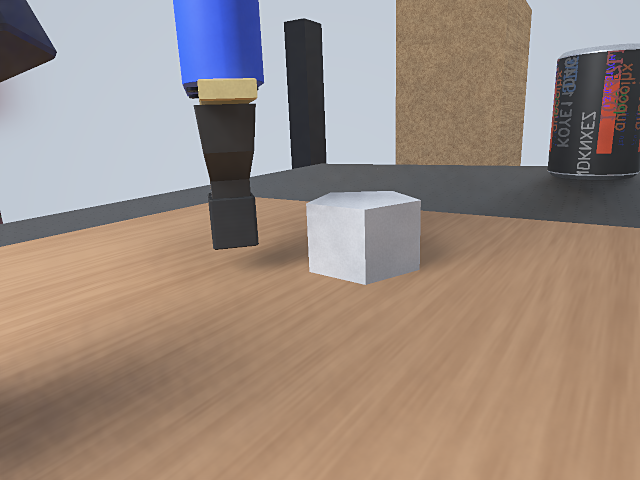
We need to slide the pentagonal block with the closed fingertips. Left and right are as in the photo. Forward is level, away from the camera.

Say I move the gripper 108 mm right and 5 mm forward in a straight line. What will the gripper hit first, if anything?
The pentagonal block
